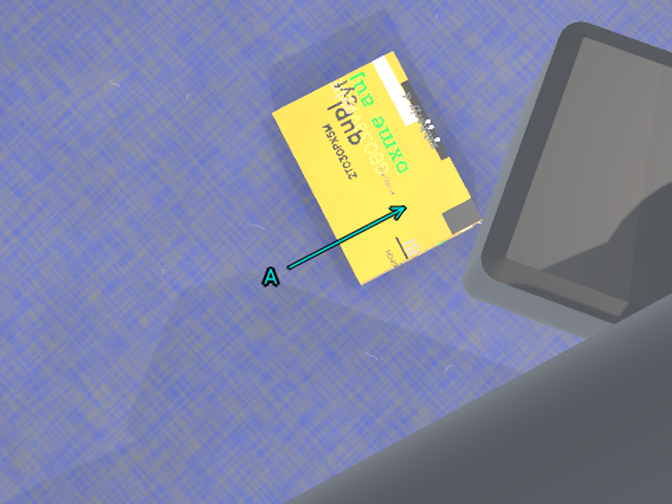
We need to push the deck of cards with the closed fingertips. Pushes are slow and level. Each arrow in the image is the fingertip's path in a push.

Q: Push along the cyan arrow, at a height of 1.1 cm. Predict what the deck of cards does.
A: It slides, and turns counterclockwise by about 35° (seen from above).
